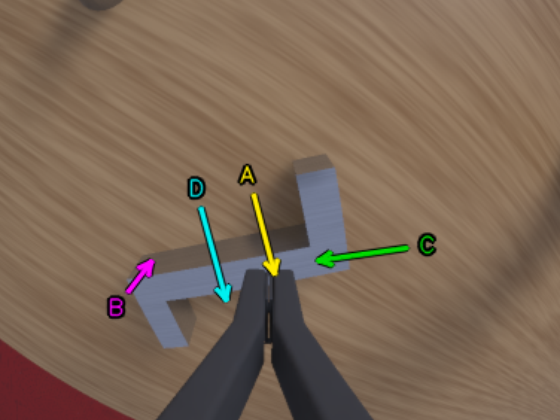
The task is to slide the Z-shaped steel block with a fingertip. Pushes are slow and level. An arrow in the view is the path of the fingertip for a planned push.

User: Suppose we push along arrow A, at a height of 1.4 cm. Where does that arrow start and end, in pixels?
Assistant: From (253, 195) to (274, 273)

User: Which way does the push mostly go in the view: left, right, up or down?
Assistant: down

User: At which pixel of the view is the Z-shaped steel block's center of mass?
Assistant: (234, 262)

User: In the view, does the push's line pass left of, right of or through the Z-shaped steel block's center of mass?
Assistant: Right of it

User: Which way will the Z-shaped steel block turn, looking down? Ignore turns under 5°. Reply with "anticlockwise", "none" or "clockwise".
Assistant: clockwise
